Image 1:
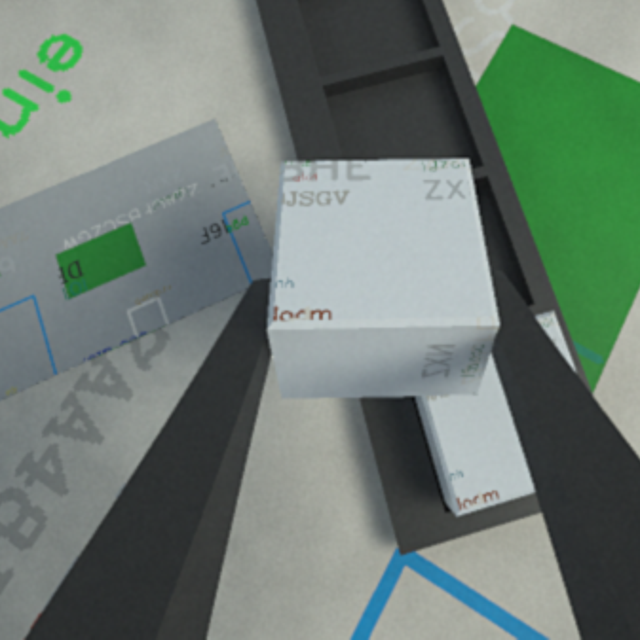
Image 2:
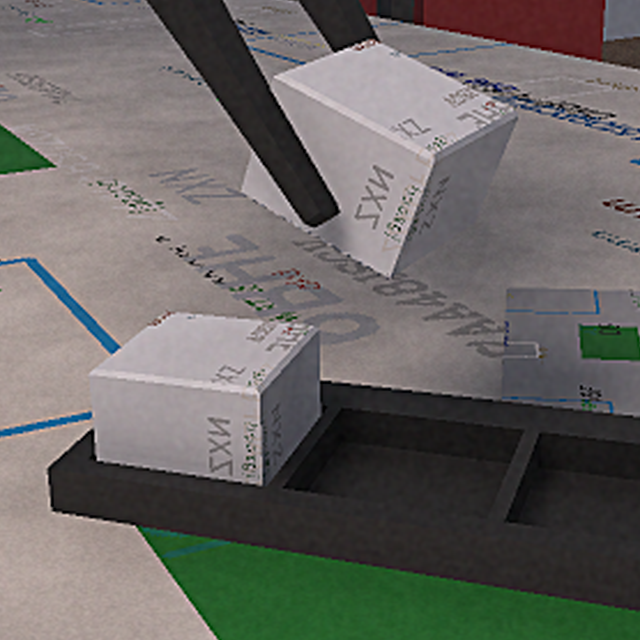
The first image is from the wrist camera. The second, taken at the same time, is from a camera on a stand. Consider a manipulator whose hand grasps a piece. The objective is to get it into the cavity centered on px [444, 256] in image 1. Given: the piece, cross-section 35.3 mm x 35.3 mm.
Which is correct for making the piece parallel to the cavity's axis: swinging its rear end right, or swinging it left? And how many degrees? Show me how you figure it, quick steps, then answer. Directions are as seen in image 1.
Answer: Lower end at (375, 313)
20 mm back along its center line: (378, 255)
If it were straight, that would be at (374, 295)
The difference has a component of 3.7 px right
At about 5.76 px/mm, that's 3.7 / 5.76 = 0.6 mm
Its rear end leans asin(0.6 / 20) = 2° that way, so its lower end points left
So: Left, 2 degrees
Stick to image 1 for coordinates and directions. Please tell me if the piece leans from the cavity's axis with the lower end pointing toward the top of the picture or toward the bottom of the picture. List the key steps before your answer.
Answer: Lower end at (375, 313)
20 mm back along its center line: (378, 255)
If it were straight, that would be at (374, 295)
The difference has a component of 41.8 px toward the top of the picture
At about 5.67 px/mm, that's 41.8 / 5.67 = 7.4 mm
Its rear end leans asin(7.4 / 20) = 22° that way, so its lower end points toward the bottom of the picture
So: Down
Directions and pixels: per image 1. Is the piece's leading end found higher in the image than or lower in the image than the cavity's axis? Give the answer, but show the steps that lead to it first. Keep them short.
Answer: Lower end at (375, 313), cavity at (444, 256)
Gap along the axis ≈ 41.8 mm
Pushed straight in, it lands at (377, 339)
Its miss has a component of 82.7 px toward the bottom of the picture
Scale that way ≈ 3.76 px/mm
Offset = 82.7 / 3.76 = 22.0 mm
So: Lower
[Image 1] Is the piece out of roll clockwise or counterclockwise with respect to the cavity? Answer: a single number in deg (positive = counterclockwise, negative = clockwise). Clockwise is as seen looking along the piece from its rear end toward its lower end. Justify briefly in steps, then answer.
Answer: Across its lower end, its midline runs from (291, 315) to (459, 312)
Matched to the cavity, that would run from (293, 333) to (454, 295)
So it's rolled about 14° clockwise
So: -14
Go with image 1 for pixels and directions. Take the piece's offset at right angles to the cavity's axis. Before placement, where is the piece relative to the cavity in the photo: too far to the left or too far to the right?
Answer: It's too far to the left.
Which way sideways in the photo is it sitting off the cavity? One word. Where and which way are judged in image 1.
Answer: left
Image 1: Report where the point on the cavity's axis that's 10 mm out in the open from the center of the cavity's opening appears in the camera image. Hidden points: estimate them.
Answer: (447, 246)
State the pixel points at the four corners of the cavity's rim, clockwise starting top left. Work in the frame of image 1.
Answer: (358, 210), (487, 175), (535, 304), (396, 344)
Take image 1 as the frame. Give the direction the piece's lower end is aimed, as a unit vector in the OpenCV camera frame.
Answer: [-0.01, 0.67, 0.75]
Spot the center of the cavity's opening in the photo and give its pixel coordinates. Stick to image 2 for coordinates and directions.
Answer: (407, 458)
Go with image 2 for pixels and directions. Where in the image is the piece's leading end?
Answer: (358, 211)
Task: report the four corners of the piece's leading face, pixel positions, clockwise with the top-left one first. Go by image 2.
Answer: (246, 196), (334, 153), (466, 226), (386, 278)
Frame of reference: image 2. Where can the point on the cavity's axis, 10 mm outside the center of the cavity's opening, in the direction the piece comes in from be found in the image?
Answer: (408, 411)
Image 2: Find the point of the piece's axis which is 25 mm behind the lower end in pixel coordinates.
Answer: (397, 100)
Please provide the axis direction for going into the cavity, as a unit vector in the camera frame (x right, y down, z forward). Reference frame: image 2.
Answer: [0.05, 0.92, 0.38]
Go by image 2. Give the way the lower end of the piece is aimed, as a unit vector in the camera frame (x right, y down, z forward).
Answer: [-0.22, 0.78, 0.59]
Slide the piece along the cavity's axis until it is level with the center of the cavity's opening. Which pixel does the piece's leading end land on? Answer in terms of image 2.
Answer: (359, 400)
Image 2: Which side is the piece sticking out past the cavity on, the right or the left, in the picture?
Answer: left
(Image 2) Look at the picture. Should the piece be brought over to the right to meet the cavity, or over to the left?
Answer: right
